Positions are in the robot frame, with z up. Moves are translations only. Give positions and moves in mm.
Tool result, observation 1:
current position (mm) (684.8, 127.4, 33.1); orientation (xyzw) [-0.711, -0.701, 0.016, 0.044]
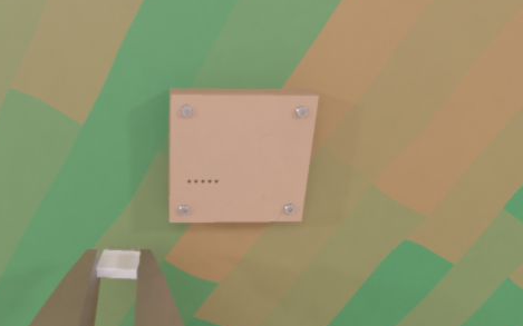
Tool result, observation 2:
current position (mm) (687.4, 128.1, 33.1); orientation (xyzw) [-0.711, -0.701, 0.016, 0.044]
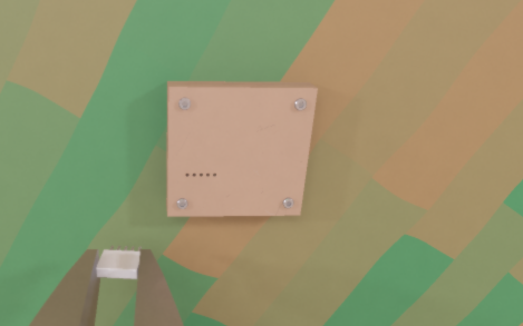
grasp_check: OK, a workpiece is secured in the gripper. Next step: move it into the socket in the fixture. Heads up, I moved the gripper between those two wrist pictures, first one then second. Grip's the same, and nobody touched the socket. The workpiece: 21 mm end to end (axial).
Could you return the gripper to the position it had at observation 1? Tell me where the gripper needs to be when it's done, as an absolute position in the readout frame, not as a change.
(684.8, 127.4, 33.1)
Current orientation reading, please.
[-0.711, -0.701, 0.016, 0.044]
